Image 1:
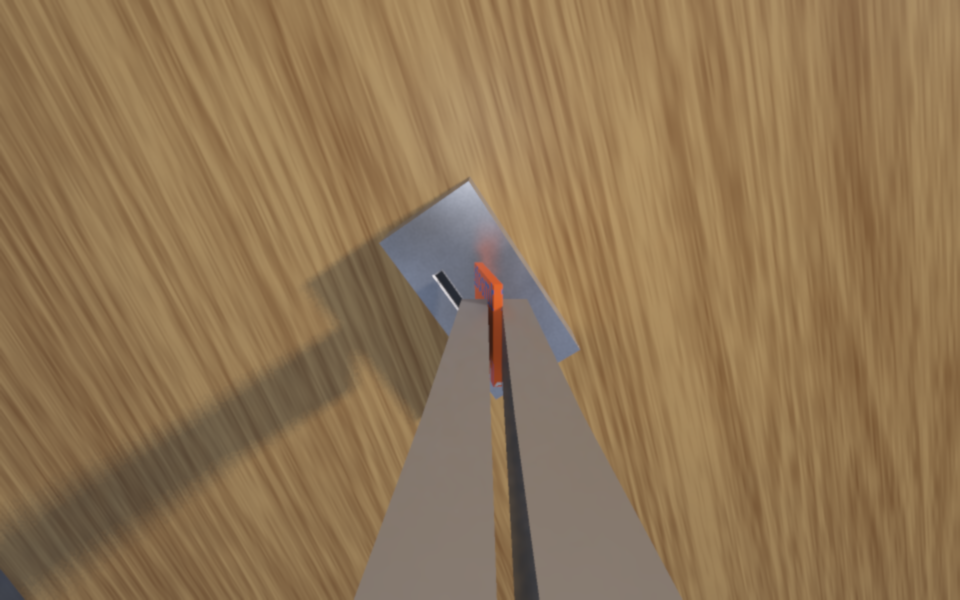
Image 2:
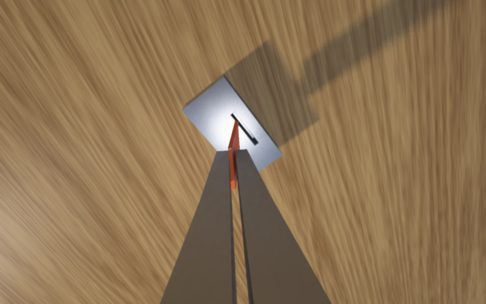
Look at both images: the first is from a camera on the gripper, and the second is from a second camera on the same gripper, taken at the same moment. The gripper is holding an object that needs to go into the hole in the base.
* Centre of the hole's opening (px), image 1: (462, 306)
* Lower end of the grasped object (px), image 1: (478, 304)
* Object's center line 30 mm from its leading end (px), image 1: (496, 334)
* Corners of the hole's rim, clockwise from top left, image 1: (434, 276), (442, 270), (488, 335), (481, 340)
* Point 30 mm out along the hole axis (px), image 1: (457, 346)
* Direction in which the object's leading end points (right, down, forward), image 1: [-0.14, -0.24, 0.96]
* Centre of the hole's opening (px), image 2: (244, 129)
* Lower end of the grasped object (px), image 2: (237, 139)
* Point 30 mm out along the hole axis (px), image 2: (249, 148)
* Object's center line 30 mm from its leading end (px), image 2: (232, 167)
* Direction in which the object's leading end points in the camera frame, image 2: [0.07, -0.50, 0.86]
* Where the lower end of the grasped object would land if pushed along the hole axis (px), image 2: (237, 135)
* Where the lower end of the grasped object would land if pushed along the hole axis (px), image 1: (478, 295)
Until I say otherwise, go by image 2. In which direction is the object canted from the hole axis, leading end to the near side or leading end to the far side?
Near side
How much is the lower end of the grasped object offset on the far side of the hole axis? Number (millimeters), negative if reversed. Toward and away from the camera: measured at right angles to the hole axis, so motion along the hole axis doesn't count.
2.8
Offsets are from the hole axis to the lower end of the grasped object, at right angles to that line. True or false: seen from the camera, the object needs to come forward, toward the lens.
True
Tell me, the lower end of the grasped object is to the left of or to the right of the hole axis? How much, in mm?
Left, 5.4 mm
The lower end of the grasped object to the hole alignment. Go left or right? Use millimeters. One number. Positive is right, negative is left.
5.4
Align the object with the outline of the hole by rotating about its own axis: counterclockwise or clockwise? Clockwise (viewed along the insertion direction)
Counterclockwise
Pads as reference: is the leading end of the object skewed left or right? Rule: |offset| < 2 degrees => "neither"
Right
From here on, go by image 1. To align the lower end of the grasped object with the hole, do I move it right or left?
Left
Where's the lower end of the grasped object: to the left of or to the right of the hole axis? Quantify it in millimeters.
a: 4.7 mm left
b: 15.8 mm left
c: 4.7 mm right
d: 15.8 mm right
c
